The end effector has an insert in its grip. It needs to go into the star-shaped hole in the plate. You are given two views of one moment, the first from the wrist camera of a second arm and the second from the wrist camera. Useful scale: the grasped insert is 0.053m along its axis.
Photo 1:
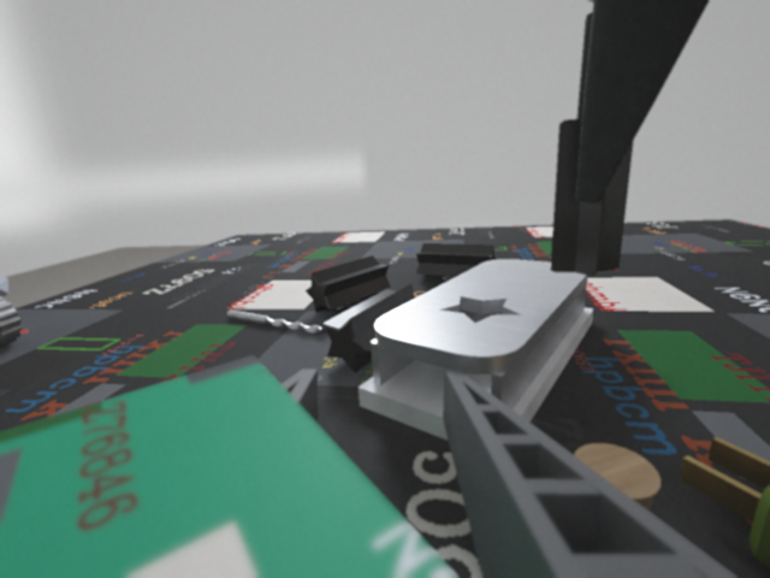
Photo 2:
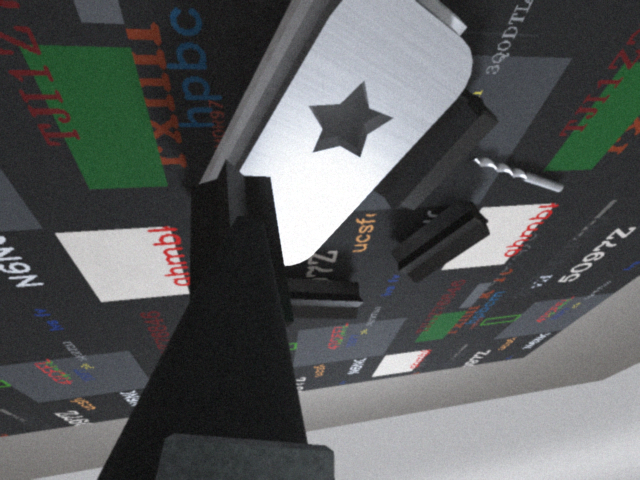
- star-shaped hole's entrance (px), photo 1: (480, 307)
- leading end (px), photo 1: (580, 269)
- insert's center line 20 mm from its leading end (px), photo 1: (584, 215)
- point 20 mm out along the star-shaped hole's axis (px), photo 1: (480, 254)
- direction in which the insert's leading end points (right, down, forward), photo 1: [0.06, 0.95, 0.30]
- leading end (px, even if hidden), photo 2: (233, 188)
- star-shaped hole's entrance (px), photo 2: (347, 125)
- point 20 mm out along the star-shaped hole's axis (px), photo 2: (363, 166)
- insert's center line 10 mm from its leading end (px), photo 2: (235, 211)
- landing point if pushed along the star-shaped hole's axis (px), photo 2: (232, 167)
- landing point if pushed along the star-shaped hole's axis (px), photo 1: (578, 293)
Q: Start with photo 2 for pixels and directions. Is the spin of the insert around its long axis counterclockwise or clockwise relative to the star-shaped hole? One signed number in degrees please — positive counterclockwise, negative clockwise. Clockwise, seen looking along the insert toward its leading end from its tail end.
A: 15
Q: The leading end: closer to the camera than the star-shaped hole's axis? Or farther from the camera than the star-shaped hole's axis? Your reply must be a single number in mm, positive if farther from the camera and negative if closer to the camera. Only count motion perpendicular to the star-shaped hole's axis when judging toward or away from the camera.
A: 7.6
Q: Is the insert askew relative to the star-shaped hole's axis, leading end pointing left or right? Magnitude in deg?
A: 0°
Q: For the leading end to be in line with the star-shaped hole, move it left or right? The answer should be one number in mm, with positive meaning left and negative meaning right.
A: -40.3
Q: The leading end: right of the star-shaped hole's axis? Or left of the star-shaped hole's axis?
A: left
